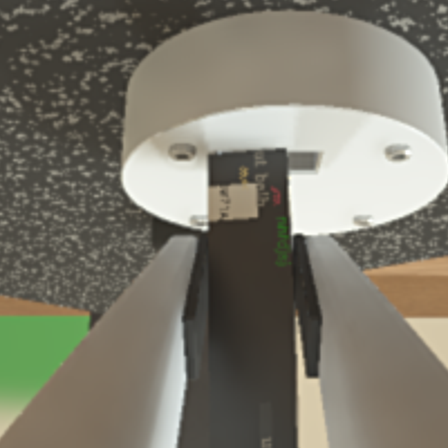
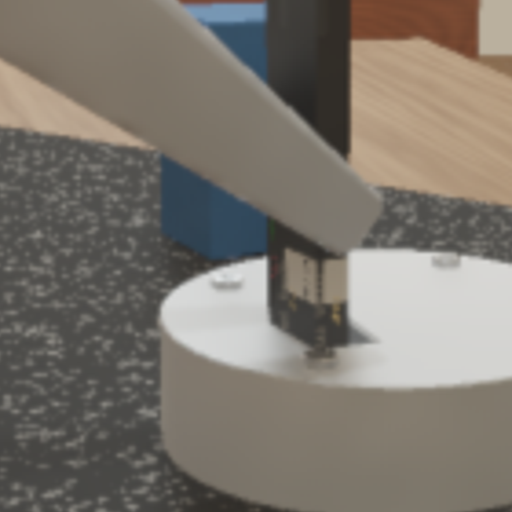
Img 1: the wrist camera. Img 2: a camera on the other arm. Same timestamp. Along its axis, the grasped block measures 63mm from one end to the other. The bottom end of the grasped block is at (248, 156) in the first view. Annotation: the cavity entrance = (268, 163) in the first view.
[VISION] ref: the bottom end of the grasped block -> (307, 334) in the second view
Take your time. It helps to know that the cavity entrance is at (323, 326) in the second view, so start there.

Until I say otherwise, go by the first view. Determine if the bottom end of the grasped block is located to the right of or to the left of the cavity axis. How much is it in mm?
4.2 mm left

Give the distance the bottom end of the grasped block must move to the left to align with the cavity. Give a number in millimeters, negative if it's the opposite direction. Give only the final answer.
-4.2

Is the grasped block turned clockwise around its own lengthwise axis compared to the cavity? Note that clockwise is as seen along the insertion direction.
No

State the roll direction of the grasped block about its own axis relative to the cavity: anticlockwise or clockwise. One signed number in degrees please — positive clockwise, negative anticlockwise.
-8

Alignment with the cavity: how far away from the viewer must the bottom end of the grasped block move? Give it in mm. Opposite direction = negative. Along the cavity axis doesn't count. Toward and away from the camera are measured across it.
+4.5

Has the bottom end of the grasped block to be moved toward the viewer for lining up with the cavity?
No

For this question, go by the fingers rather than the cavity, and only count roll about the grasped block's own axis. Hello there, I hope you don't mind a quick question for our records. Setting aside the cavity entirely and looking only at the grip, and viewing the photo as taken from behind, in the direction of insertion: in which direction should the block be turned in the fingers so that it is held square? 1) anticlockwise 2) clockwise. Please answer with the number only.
2

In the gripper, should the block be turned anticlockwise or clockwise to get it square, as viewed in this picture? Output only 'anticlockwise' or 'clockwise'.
clockwise
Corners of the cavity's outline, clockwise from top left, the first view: (218, 152), (320, 152), (315, 173), (220, 173)
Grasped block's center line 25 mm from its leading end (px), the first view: (251, 272)
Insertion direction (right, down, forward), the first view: [0.00, -0.98, 0.18]
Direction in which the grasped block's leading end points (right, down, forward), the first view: [-0.01, -0.98, 0.18]
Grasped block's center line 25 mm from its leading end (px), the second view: (307, 186)
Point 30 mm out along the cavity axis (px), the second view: (325, 152)
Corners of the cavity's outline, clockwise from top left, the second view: (270, 311), (329, 305), (378, 341), (316, 349)
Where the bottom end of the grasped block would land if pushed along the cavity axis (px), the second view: (307, 336)
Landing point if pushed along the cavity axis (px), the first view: (248, 154)

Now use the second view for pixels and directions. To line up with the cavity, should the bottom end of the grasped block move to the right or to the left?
Right

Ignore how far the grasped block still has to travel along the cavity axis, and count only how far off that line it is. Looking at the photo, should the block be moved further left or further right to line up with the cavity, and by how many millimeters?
Further right, 2.5 mm
